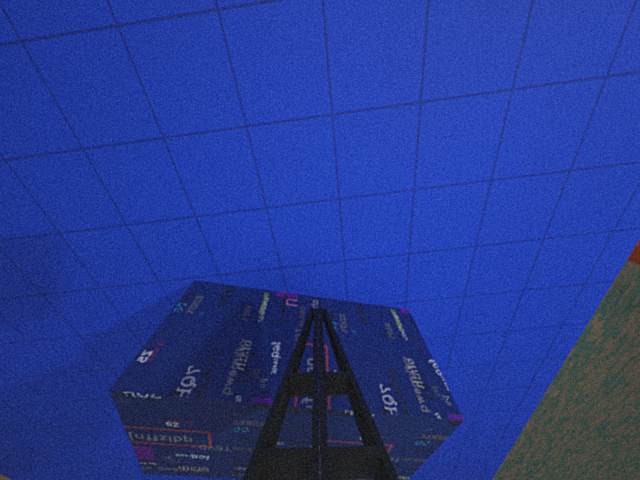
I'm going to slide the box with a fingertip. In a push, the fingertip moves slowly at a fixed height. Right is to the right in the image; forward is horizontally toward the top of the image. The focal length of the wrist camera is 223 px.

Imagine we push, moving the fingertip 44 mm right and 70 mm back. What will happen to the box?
It slides, and turns clockwise by about 20° (seen from above).

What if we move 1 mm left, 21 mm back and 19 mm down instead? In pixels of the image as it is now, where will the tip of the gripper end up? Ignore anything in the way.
(315, 314)

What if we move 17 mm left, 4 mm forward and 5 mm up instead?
(271, 315)

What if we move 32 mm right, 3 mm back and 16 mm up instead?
(411, 352)

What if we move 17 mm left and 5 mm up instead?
(273, 323)
